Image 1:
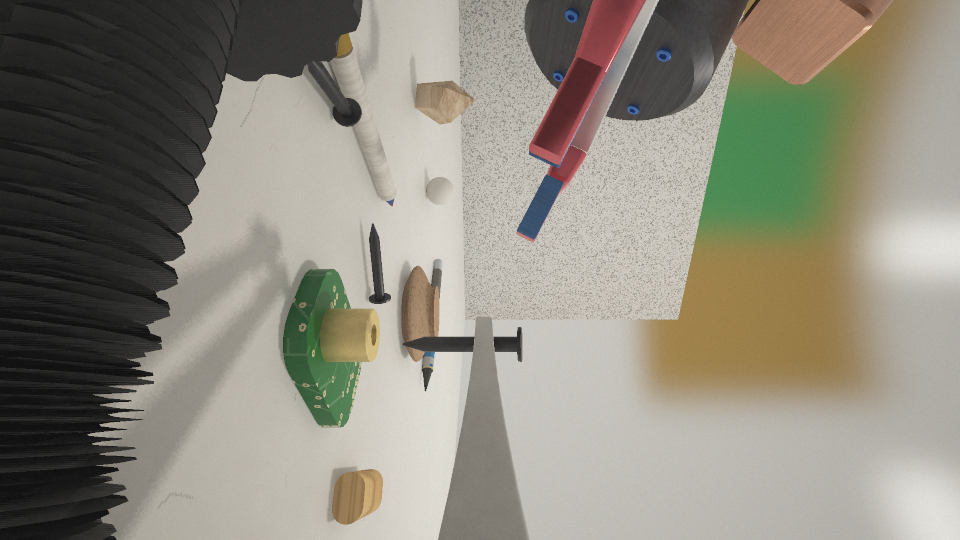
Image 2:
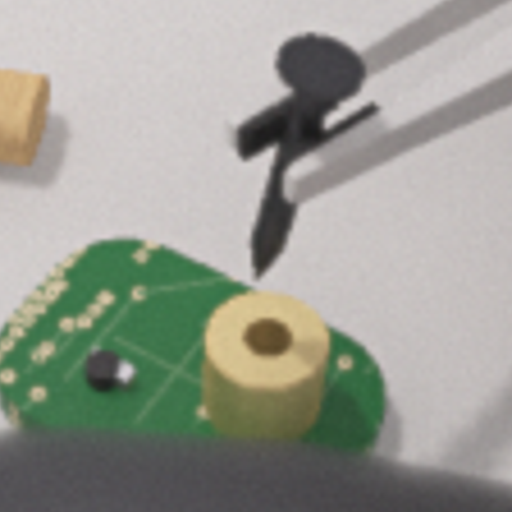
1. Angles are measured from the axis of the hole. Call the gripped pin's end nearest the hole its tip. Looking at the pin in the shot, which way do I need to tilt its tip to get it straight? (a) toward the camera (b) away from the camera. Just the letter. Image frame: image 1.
a
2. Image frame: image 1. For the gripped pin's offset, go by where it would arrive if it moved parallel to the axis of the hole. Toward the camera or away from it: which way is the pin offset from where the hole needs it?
Away
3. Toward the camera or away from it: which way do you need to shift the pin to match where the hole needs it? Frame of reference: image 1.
Toward
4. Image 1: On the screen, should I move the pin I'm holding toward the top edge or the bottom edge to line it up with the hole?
top
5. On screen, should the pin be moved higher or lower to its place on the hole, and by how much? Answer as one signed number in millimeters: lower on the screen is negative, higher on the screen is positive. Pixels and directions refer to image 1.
+3 mm
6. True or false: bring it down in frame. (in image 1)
False
